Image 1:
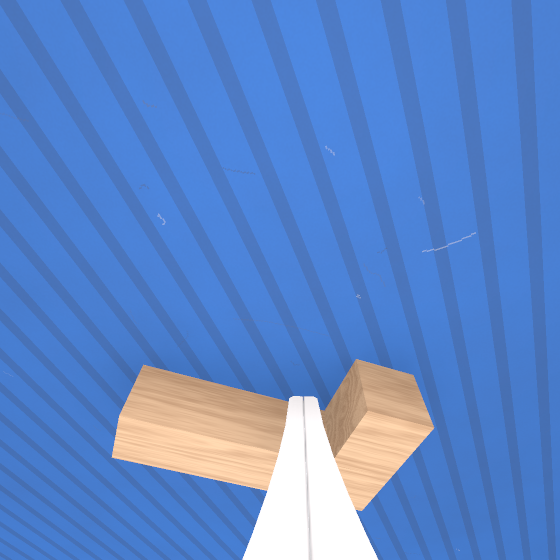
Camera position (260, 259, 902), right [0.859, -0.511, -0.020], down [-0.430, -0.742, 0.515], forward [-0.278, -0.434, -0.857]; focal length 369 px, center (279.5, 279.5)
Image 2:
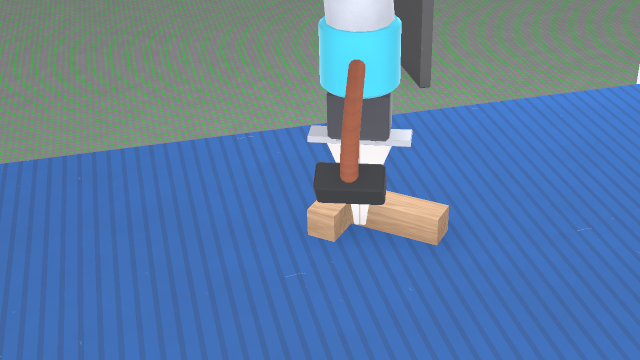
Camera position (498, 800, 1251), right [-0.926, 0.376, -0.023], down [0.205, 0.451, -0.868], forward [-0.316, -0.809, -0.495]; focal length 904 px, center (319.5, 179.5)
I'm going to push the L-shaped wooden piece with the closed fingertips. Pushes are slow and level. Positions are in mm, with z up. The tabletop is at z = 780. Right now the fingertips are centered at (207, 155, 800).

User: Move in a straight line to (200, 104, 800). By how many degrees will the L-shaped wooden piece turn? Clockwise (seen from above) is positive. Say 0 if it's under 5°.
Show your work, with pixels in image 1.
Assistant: The push goes from (302, 401) to (343, 472).
In image 1, it goes mostly down.
The center of mass is at (281, 434). Projected to the push's height, it's at (281, 447).
The push's line passes right of the center of mass.
Pushing down, right of the center of mass, turns it clockwise.
Answer: 22

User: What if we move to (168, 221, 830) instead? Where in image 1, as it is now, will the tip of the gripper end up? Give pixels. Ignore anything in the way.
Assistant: (71, 389)
